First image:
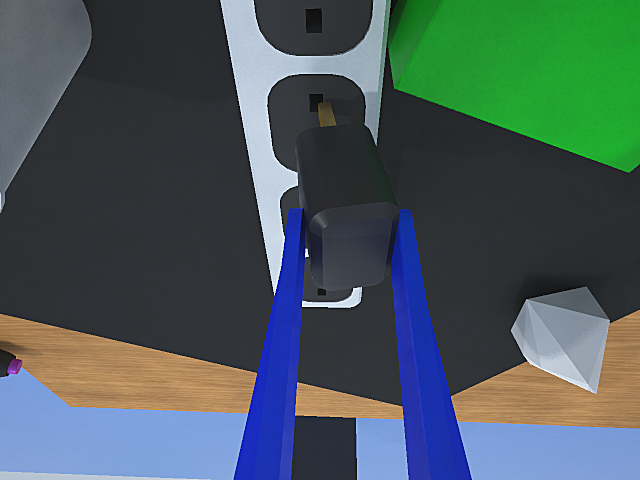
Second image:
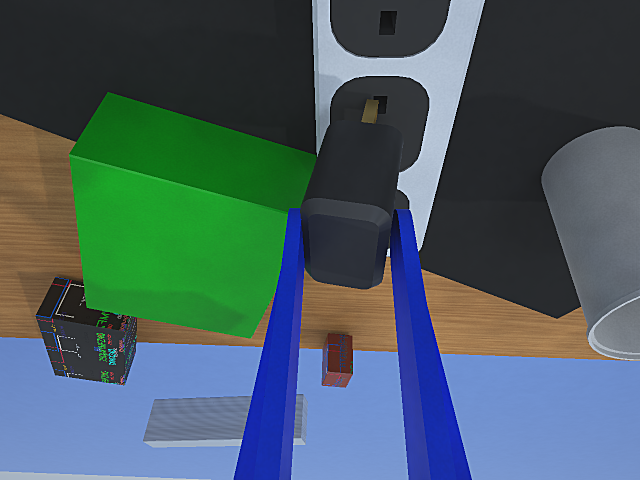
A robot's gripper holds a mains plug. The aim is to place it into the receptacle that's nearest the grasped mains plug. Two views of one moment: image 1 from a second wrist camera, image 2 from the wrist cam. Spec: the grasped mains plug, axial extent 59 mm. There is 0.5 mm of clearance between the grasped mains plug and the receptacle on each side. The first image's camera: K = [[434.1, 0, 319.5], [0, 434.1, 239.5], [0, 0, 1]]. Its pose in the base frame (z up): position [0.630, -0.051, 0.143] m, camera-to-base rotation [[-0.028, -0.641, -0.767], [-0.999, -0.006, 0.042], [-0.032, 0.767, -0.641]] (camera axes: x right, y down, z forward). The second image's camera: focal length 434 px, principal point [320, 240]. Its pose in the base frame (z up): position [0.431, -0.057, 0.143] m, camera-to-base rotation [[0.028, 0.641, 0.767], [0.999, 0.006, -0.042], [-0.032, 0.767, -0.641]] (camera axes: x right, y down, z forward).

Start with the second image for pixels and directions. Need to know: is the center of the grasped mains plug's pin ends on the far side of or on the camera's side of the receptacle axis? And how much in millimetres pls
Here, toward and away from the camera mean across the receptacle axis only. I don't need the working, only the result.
1 mm to the camera's side
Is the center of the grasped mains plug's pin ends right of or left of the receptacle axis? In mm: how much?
3 mm left
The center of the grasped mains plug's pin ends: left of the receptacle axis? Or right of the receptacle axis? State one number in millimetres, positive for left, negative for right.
3
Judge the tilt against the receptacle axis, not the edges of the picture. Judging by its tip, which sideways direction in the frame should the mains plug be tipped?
Left
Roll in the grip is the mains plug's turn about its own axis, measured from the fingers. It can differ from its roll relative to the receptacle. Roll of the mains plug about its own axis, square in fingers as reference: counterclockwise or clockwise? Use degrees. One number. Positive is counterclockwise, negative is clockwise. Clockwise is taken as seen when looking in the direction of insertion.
0
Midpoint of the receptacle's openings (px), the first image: [316, 128]
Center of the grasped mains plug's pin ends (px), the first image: [324, 134]
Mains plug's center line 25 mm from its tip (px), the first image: [335, 179]
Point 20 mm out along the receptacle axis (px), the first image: [314, 163]
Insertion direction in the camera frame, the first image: [0.03, -0.77, 0.64]
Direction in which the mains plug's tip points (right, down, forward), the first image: [-0.15, -0.76, 0.63]
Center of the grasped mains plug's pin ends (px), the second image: [370, 132]
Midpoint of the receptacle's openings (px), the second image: [377, 130]
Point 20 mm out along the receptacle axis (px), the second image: [380, 165]
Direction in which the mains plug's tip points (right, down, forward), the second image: [0.21, -0.75, 0.63]
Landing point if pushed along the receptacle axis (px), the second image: [369, 128]
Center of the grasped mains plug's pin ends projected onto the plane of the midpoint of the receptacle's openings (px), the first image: [324, 130]
